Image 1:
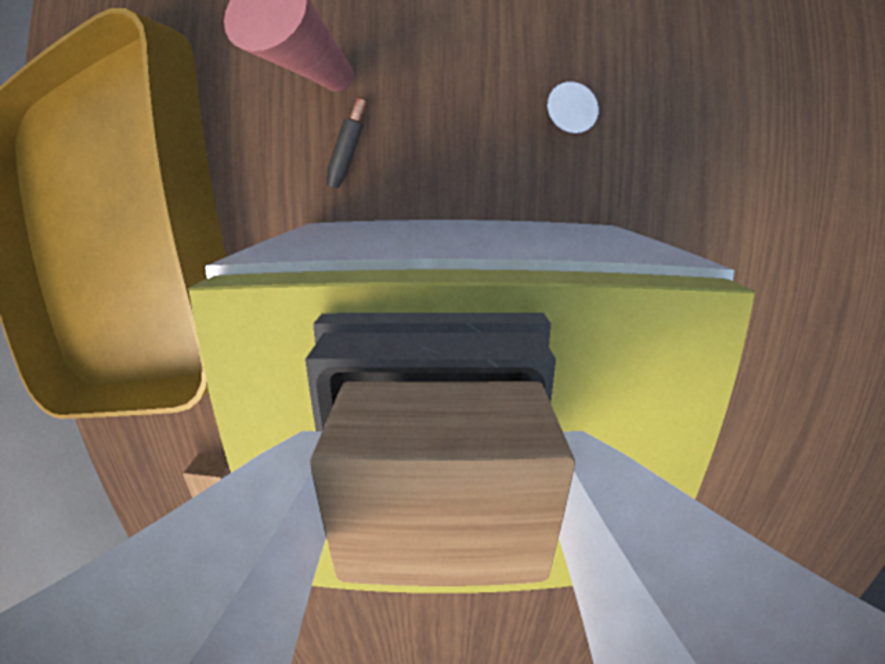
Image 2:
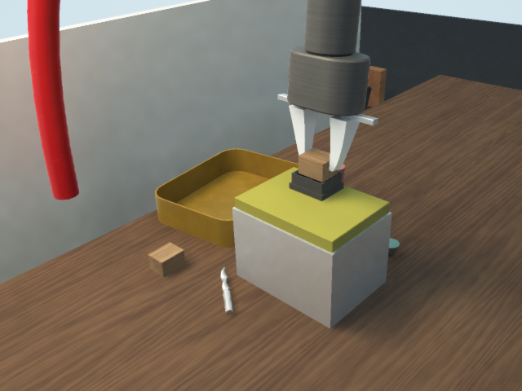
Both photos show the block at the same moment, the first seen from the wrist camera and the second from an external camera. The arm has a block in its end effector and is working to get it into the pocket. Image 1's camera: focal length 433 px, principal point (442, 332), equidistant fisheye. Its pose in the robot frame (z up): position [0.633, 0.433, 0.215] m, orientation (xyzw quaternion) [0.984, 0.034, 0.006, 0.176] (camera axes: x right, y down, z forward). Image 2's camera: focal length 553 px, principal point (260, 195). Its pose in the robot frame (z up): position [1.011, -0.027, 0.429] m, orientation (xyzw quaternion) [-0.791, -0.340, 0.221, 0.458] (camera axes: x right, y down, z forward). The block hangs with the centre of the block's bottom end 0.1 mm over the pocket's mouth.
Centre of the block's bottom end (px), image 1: (442, 447)
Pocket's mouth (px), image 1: (430, 446)
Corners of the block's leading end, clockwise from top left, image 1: (341, 380), (543, 380), (528, 499), (356, 499)
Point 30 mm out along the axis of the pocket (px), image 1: (425, 574)
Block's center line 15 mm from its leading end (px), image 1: (442, 501)
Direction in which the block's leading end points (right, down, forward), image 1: [0.00, -0.35, 0.94]
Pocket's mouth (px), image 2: (316, 173)
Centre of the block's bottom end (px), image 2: (318, 173)
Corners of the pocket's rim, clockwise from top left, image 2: (295, 172), (312, 164), (337, 173), (321, 182)
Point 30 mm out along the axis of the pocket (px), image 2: (316, 148)
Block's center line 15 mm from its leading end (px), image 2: (318, 161)
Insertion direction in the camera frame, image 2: [0.04, 0.87, 0.48]
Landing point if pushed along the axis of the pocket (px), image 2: (318, 173)
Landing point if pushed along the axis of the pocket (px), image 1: (442, 446)

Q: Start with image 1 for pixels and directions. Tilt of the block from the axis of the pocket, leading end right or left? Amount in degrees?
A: 0°

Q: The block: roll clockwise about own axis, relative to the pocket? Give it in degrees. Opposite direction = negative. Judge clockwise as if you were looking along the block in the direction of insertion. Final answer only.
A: 0

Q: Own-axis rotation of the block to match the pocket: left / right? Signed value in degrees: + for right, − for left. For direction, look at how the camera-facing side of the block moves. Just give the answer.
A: 0

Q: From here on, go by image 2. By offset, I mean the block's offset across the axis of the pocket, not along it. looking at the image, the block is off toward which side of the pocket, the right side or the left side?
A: the right side

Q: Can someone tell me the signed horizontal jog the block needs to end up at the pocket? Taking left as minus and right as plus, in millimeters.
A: -1.7 mm

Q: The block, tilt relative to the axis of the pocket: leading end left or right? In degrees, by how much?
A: 0°

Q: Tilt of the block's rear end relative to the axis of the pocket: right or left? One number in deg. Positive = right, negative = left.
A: 0
